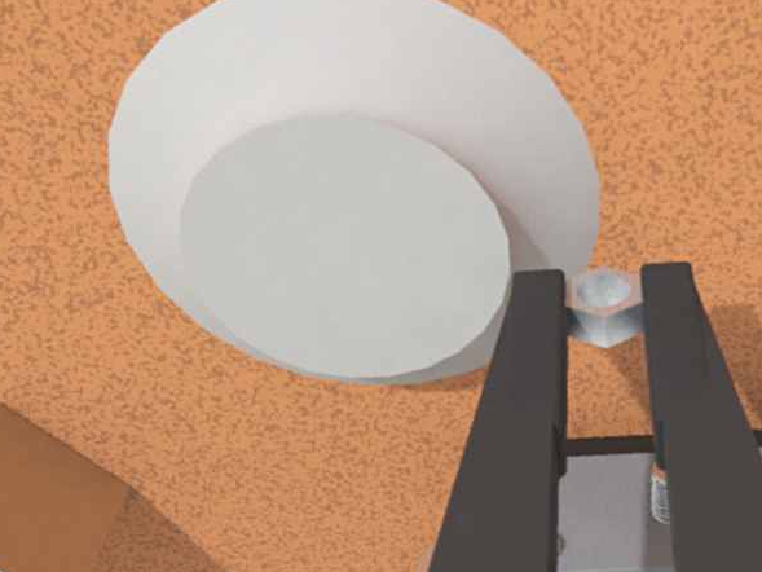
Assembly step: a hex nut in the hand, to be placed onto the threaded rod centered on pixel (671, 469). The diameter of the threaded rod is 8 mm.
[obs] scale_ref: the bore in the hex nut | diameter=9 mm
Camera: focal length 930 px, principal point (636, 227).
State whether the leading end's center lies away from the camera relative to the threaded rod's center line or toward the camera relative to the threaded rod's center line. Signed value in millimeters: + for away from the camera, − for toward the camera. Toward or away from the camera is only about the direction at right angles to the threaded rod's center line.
-3
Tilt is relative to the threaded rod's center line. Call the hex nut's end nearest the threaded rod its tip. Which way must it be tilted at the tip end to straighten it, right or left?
left
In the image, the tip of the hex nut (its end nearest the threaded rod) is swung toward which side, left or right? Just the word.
right
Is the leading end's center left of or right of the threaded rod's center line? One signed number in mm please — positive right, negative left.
-13
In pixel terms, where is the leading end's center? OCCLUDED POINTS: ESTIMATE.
(605, 321)
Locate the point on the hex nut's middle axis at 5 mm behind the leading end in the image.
(604, 299)
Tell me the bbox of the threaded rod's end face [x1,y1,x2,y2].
[652, 454, 690, 483]
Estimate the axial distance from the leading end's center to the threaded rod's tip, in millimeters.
41 mm
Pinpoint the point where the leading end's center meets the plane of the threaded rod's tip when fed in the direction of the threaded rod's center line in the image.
(607, 481)
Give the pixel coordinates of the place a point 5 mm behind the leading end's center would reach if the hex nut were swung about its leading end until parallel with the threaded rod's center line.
(605, 299)
